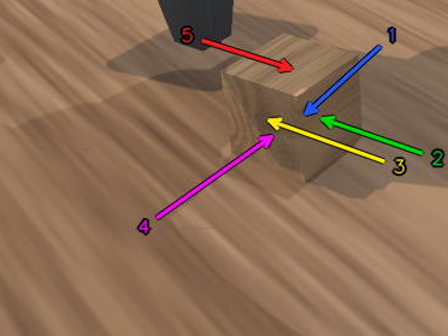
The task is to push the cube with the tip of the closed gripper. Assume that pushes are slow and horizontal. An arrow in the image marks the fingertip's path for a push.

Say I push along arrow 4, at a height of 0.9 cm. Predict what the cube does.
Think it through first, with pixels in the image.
The push goes from [157, 217] to [271, 136].
In the image, it goes mostly right.
The center of mass is at [293, 104]. Projected to the push's height, it's at [295, 119].
The push's line passes through the center of mass.
Pushing right, through the center of mass, slides it with almost no turn.
Answer: It slides along with almost no turn.
